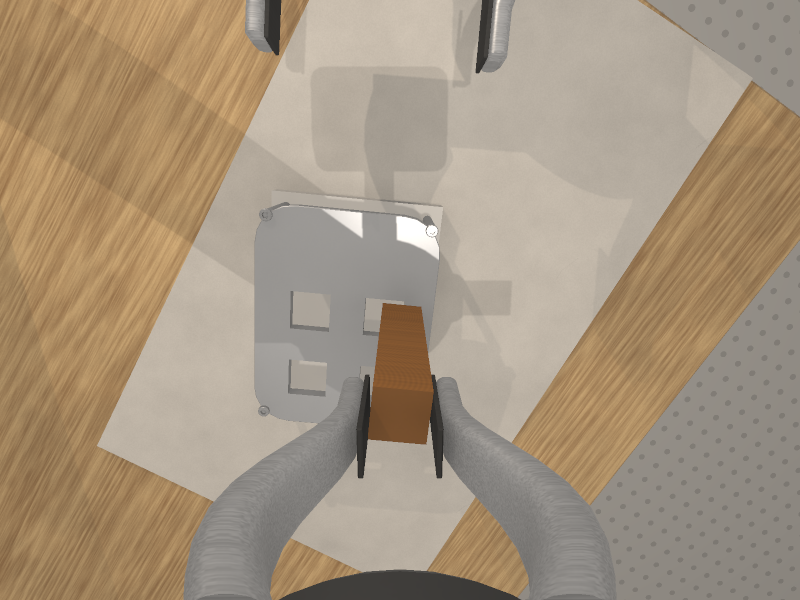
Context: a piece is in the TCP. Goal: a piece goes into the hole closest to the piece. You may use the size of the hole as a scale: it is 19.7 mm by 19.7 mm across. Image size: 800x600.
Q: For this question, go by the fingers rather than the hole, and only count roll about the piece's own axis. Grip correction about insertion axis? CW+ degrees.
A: -6°
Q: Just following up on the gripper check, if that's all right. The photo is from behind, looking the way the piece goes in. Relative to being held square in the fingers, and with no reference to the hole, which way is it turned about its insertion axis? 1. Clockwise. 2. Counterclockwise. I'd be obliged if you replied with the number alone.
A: 1
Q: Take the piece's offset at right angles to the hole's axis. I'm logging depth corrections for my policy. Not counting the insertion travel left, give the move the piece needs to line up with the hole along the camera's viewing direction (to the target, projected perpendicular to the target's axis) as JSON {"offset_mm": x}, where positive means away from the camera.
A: {"offset_mm": -2}
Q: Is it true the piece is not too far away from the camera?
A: No
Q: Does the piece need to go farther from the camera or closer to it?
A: Closer to the camera, by 2 mm.
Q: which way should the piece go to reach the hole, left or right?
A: left
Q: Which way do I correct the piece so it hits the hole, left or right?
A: left
